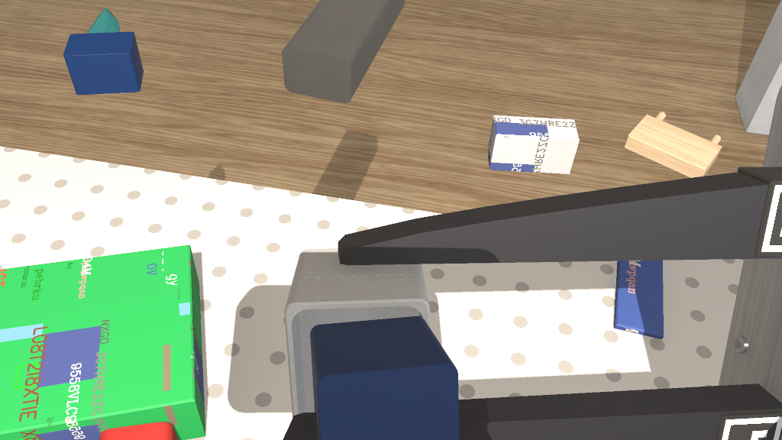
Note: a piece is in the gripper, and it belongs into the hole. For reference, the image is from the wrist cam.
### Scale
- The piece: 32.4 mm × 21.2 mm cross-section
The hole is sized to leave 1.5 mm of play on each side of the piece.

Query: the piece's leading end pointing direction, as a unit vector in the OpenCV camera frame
[-0.16, -0.17, 0.97]
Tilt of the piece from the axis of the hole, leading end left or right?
left
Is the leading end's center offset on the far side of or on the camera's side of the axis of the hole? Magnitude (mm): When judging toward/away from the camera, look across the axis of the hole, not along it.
far side, 0.1 mm
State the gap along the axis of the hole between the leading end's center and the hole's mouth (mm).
3.7 mm
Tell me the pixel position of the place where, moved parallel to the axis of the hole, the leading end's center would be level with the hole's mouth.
[372, 392]
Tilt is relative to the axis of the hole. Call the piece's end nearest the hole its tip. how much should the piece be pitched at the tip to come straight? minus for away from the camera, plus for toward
+8°
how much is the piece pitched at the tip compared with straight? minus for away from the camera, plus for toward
-8°
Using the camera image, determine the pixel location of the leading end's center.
[372, 403]
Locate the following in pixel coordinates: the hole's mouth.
[360, 392]
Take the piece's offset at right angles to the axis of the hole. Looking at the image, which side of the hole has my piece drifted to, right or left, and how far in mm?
Right, 2.2 mm
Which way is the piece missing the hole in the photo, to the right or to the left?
It's missing it to the right.
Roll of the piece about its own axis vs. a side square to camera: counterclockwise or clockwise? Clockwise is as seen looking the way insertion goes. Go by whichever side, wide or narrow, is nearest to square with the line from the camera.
clockwise
